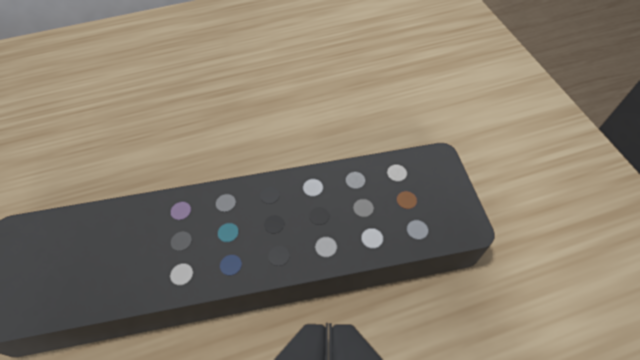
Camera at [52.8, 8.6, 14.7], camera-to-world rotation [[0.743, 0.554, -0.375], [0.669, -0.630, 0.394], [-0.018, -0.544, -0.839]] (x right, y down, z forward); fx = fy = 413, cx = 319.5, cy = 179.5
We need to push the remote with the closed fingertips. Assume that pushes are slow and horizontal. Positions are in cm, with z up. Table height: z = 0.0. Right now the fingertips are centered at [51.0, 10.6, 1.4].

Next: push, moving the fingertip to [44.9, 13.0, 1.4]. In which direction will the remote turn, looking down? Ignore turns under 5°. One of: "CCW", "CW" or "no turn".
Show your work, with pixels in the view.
The push goes from [328, 342] to [250, 182].
In the view, it goes mostly up.
The center of mass is at [244, 241]. Projected to the push's height, it's at [242, 236].
The push's line passes right of the center of mass.
Pushing up, right of the center of mass, turns it counterclockwise.
Answer: CCW
